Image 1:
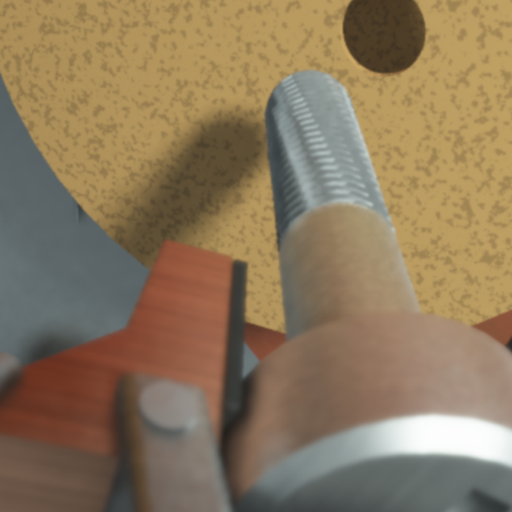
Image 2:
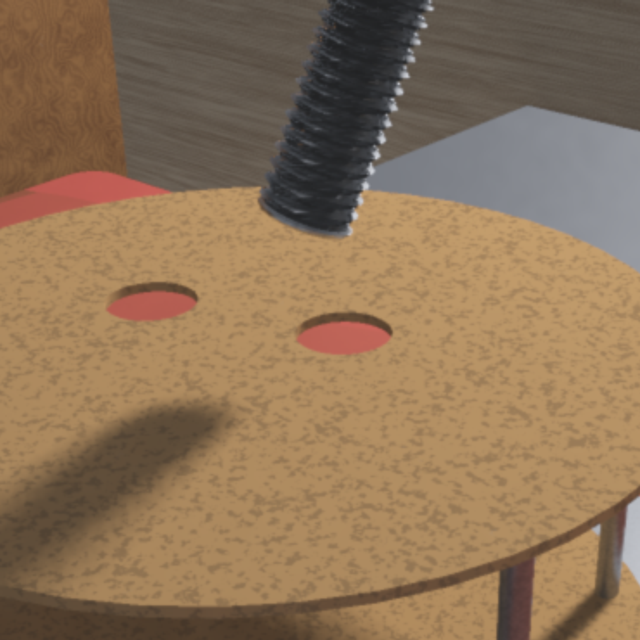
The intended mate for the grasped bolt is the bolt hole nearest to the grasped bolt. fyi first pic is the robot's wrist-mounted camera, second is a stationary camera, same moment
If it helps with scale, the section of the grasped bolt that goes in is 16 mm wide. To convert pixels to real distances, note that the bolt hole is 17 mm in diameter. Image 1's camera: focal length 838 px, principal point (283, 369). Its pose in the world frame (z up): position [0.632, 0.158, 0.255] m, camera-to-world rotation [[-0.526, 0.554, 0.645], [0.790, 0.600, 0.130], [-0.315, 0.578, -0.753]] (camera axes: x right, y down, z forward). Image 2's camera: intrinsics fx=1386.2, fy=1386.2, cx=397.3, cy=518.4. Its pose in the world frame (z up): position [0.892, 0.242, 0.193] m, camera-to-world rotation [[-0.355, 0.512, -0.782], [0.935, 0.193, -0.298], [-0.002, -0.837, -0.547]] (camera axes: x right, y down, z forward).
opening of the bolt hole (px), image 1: (382, 32)
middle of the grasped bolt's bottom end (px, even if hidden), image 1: (308, 112)
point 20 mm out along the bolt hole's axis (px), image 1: (356, 64)
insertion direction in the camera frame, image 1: [0.31, -0.58, 0.75]
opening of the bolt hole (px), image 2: (343, 332)
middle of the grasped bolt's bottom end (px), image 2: (303, 219)
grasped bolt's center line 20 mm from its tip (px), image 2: (345, 97)
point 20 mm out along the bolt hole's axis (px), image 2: (340, 222)
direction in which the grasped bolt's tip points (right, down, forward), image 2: [-0.35, 0.83, 0.43]
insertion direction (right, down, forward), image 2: [0.00, 0.84, 0.55]
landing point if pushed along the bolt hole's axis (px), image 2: (308, 357)
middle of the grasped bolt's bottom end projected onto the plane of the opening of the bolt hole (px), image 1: (343, 70)
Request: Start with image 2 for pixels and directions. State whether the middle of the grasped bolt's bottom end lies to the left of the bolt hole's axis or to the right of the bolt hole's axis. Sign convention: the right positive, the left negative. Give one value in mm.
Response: -6.0
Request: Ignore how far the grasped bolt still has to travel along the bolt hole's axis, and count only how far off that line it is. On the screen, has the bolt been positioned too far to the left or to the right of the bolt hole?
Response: It has been positioned too far to the left.
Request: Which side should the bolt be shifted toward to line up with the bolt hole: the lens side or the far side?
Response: the far side
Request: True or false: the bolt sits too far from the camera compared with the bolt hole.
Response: False
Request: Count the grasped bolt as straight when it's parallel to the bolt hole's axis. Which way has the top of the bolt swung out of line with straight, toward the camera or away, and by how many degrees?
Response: Away from the camera, 4.6°
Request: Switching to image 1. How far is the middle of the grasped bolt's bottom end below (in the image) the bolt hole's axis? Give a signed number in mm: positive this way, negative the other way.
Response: 8.1
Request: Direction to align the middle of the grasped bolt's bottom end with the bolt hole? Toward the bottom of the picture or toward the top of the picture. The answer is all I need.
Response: up
